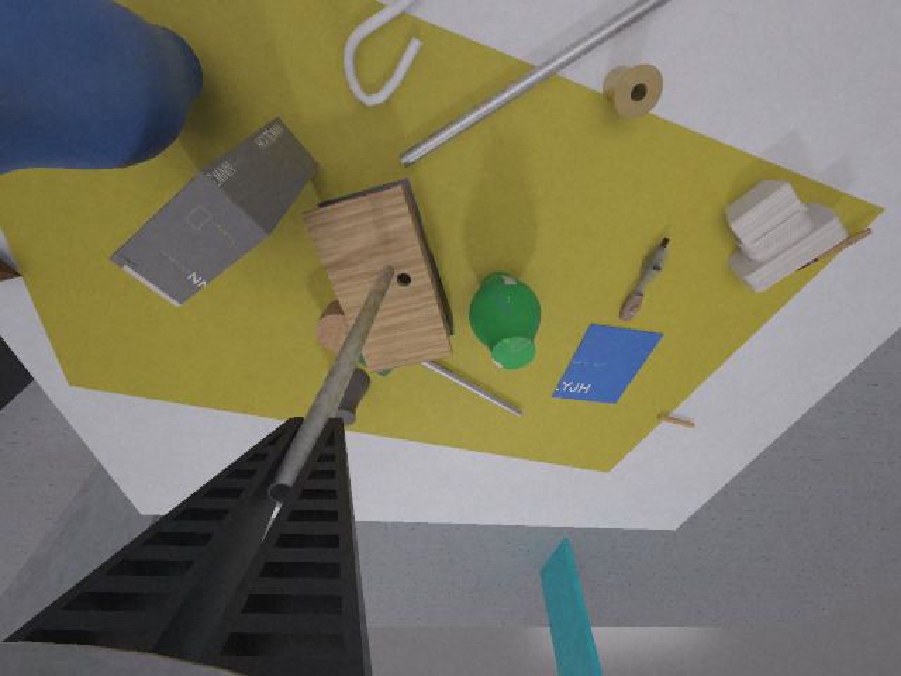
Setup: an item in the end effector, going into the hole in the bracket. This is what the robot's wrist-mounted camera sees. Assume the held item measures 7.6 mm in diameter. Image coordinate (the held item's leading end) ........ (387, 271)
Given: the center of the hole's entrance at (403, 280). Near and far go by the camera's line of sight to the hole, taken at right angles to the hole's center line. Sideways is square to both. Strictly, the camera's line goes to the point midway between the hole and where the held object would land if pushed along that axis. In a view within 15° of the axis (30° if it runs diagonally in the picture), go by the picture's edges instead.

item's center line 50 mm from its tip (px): (371, 307)
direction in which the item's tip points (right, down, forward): [0.02, -0.49, 0.87]
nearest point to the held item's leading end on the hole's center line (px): (402, 285)
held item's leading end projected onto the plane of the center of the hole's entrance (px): (390, 266)
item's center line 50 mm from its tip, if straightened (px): (371, 307)

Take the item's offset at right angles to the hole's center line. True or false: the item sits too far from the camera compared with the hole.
False

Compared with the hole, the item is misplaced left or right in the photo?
Left
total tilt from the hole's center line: 0.0°
